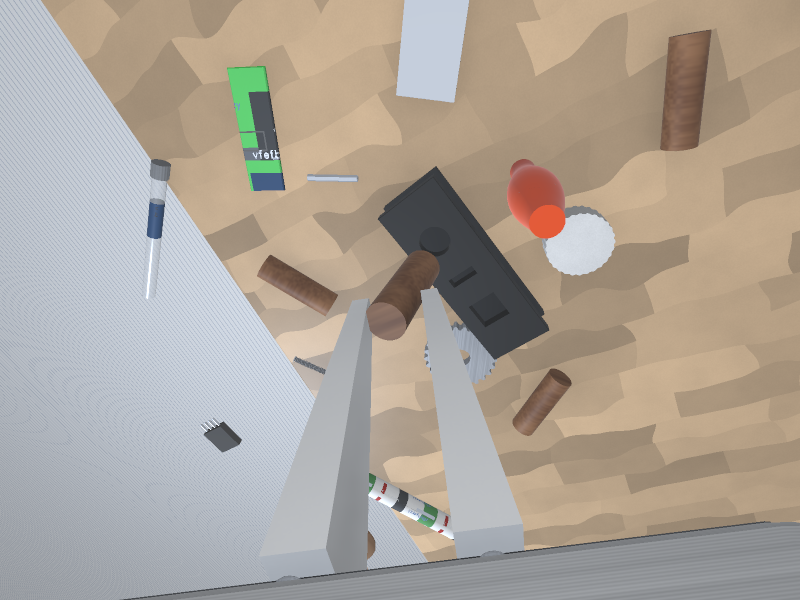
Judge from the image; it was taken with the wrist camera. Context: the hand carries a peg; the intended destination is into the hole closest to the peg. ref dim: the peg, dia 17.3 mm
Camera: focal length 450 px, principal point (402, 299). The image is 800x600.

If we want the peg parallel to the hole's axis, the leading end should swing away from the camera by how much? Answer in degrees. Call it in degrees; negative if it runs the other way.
3
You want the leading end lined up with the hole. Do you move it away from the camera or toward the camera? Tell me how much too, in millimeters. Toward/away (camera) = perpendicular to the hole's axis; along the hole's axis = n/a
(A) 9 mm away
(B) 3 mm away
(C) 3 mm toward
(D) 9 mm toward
B
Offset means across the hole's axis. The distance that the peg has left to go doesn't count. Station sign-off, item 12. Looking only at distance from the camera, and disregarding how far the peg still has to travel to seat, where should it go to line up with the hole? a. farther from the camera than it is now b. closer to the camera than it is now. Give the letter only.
a
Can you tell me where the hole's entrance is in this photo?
(434, 241)
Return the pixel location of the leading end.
(422, 266)
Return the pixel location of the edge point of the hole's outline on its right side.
(450, 244)
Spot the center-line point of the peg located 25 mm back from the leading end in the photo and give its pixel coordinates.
(406, 290)
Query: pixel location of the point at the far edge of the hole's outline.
(431, 256)
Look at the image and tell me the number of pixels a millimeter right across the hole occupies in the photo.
1.7
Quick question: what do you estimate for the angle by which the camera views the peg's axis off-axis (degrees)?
30
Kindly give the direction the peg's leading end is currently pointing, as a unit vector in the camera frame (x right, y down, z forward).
[0.31, -0.47, 0.82]
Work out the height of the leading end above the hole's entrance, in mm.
44
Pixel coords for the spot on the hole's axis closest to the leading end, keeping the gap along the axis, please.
(429, 274)
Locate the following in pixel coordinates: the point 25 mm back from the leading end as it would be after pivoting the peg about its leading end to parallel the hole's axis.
(417, 289)
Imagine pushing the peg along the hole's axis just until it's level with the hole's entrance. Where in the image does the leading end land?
(429, 235)
